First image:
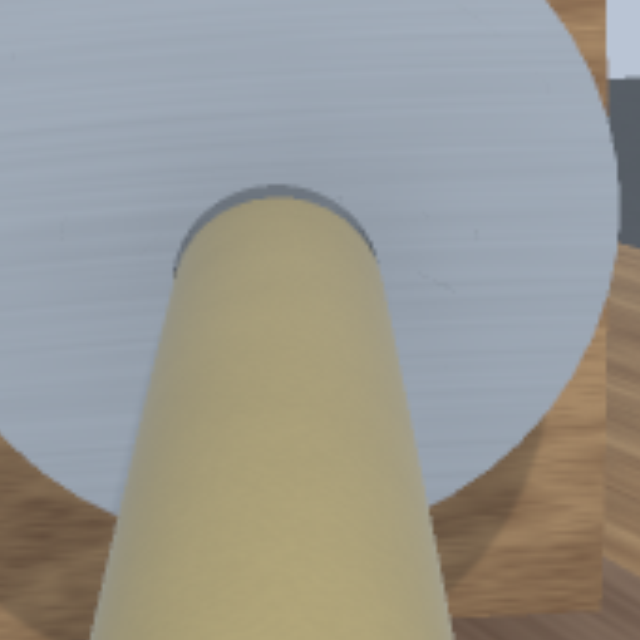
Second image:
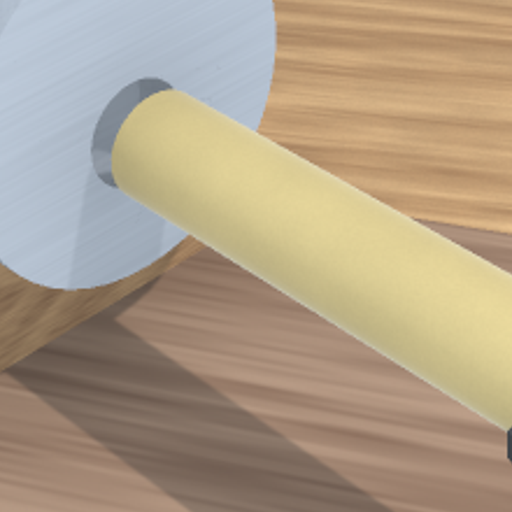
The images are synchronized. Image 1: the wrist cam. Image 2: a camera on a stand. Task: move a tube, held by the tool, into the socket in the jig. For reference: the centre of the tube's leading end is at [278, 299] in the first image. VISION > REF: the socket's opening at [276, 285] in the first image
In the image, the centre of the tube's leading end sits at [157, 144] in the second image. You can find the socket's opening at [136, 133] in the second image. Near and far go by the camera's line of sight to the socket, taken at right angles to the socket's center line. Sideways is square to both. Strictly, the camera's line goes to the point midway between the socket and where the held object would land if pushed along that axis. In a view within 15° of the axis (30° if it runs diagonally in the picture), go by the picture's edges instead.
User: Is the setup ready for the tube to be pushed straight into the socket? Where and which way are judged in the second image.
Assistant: Yes. It's lined up and straight, so guide it straight in.
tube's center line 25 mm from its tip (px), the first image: [277, 358]
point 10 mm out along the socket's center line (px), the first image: [279, 305]
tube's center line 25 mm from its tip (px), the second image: [234, 189]
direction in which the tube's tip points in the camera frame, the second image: [-0.69, -0.33, 0.65]
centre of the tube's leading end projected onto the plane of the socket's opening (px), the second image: [136, 133]
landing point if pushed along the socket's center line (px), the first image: [276, 285]
